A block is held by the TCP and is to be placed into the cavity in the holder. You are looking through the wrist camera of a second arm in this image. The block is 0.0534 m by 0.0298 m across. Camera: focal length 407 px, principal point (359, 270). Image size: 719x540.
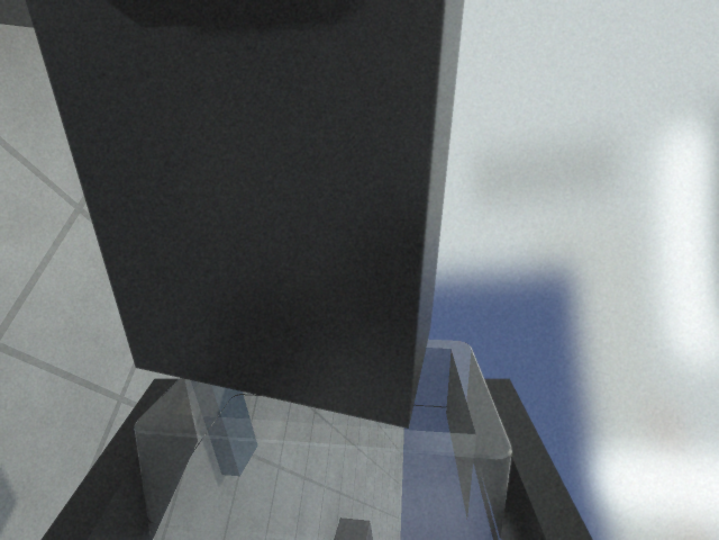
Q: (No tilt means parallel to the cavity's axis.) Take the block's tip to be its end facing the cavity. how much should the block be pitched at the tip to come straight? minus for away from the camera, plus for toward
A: +11.4°

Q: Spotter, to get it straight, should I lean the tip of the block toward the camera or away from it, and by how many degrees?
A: Toward the camera, 11.4°

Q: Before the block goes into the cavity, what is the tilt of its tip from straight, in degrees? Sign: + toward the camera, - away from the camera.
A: -11.4°

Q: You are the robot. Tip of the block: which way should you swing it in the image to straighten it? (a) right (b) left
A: b

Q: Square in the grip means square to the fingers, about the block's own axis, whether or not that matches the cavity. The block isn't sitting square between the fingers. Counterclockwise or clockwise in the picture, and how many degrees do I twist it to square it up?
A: Counterclockwise, 10.3°

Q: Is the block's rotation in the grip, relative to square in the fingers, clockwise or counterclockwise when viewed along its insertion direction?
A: Clockwise

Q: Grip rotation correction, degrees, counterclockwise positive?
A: +10.3°

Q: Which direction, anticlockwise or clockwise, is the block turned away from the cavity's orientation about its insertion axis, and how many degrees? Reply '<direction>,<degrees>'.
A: clockwise,10.5

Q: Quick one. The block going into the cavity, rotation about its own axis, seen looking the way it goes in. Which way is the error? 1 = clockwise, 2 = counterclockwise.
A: 1

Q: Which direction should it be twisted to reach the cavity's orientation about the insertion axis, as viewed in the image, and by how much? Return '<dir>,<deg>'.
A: counterclockwise,10.5

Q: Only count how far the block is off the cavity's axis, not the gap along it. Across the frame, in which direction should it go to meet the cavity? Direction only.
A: right

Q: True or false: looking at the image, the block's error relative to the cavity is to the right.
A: False

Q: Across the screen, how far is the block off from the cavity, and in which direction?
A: 8.7 mm to the left

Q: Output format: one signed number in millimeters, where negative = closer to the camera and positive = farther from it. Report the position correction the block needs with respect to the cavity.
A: 9.0

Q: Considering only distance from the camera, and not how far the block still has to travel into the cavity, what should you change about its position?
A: Move it farther from the camera

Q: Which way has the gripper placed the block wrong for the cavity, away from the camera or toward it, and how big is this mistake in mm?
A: Toward the camera, 9.0 mm.
